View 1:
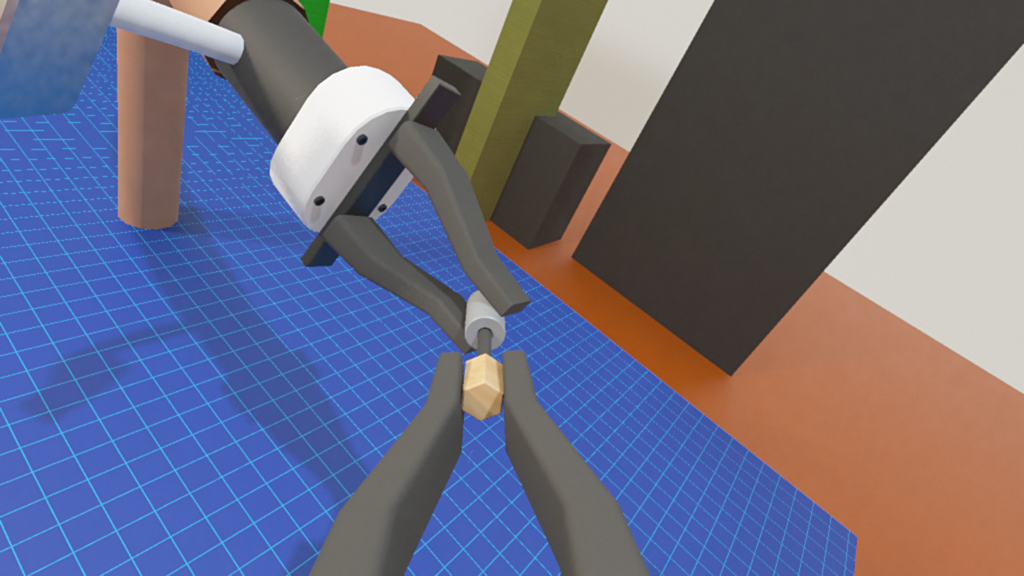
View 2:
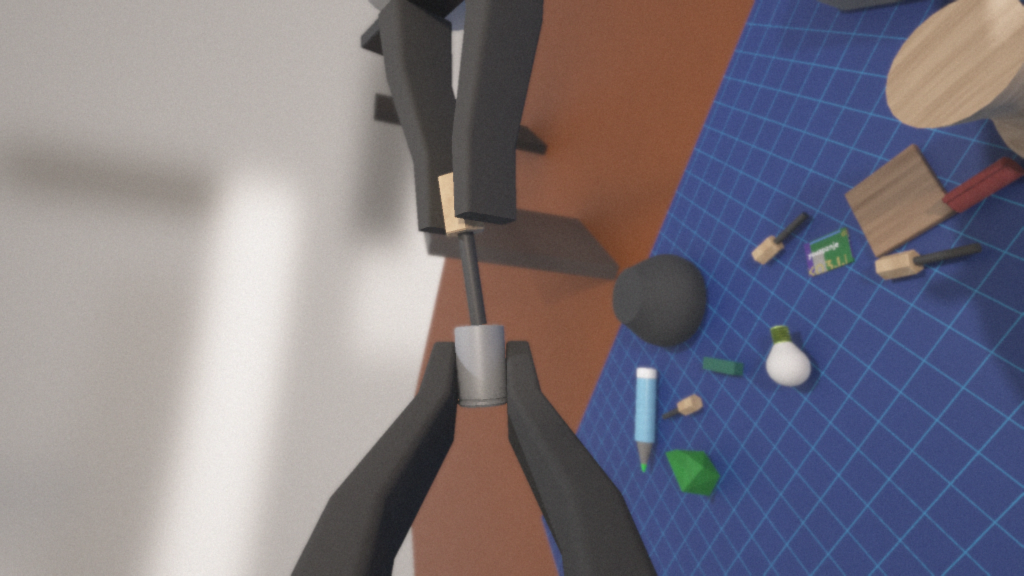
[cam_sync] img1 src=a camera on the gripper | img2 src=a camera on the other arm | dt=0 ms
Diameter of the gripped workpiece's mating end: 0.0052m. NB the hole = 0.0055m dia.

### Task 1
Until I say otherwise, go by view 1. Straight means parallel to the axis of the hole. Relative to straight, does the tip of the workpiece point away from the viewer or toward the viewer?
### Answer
away

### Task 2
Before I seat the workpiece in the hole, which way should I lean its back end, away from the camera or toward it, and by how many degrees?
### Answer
Away from the camera, by 7.3 degrees.

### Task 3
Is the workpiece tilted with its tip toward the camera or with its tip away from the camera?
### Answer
It's tilted 7.3° with its tip away from the camera.
